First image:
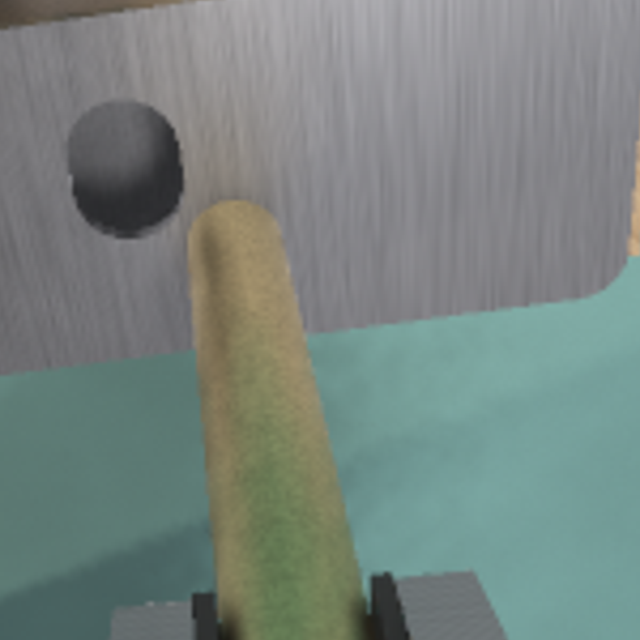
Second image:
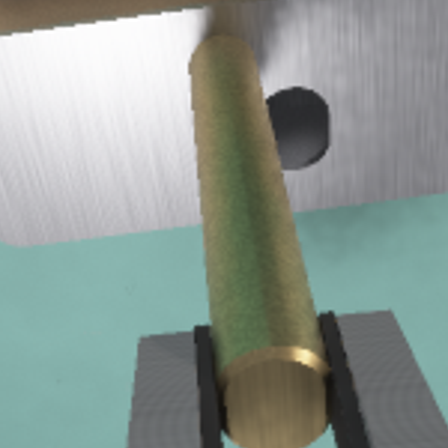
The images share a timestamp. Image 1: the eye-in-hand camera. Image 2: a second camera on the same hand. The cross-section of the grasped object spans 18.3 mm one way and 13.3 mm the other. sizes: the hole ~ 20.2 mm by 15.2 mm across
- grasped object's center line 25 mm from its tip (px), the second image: (233, 141)
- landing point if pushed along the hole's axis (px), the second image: (223, 75)
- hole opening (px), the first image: (126, 172)
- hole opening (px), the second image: (293, 130)
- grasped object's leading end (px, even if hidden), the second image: (223, 75)
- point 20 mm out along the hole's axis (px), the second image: (308, 184)
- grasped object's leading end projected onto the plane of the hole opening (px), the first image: (235, 256)
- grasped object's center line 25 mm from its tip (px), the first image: (250, 352)
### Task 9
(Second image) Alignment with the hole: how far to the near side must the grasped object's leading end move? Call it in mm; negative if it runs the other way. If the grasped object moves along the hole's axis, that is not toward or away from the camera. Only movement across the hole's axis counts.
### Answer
-16.2
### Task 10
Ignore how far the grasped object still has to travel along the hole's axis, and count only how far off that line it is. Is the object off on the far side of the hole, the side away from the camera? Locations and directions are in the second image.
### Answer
No
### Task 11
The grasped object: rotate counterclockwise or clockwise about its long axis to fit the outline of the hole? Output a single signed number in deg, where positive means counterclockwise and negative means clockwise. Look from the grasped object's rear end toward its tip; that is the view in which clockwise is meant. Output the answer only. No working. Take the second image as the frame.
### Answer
1
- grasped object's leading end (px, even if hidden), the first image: (235, 257)
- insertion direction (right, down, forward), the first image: [-0.03, -0.56, 0.83]
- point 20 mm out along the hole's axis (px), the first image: (125, 240)
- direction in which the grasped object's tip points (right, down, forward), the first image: [-0.03, -0.56, 0.83]
